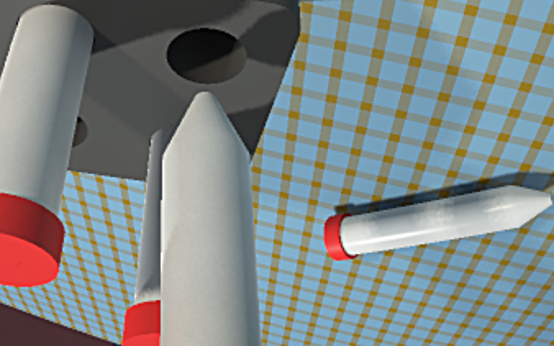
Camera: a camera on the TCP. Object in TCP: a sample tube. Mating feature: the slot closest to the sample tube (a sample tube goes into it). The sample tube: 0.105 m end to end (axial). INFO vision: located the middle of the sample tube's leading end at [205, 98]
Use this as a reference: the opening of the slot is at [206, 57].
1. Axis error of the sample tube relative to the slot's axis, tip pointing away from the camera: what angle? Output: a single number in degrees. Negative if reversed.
-3
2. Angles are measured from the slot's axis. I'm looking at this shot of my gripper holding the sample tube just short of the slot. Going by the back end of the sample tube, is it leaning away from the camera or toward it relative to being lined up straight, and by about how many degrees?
Away from the camera, 3°
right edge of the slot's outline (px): [246, 59]
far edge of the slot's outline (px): [204, 83]
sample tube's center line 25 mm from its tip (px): [207, 196]
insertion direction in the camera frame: [0.02, -0.75, 0.67]
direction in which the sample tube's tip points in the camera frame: [-0.03, -0.78, 0.63]
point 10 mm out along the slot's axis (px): [204, 89]
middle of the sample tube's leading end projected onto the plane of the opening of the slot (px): [207, 57]
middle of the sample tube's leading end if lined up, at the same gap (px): [204, 98]
